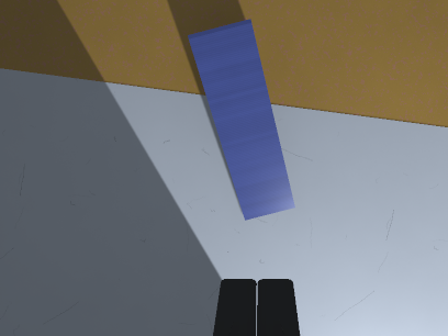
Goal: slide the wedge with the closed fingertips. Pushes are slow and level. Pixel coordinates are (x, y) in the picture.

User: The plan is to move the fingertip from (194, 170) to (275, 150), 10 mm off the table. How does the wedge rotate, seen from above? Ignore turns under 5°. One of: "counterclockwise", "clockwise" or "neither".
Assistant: counterclockwise
